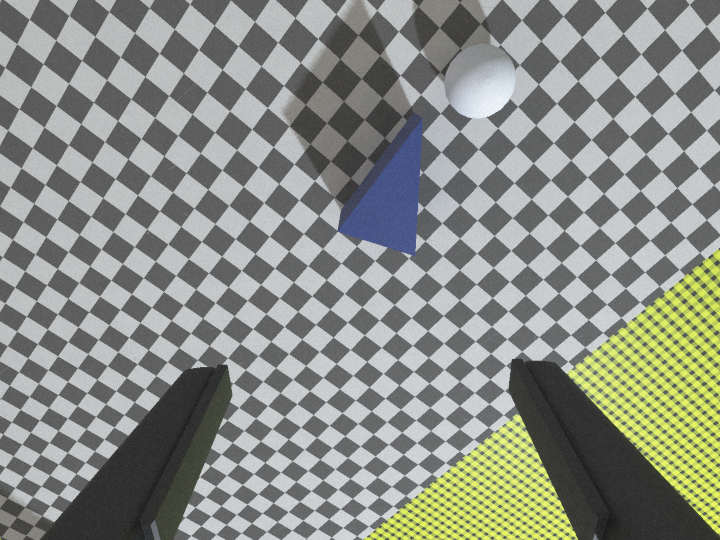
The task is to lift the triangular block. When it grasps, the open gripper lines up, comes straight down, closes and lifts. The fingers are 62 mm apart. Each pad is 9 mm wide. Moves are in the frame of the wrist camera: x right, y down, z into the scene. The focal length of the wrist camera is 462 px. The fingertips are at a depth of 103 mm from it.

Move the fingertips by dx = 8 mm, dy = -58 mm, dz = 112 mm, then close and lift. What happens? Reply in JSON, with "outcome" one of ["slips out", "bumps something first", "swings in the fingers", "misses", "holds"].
{"outcome": "misses"}
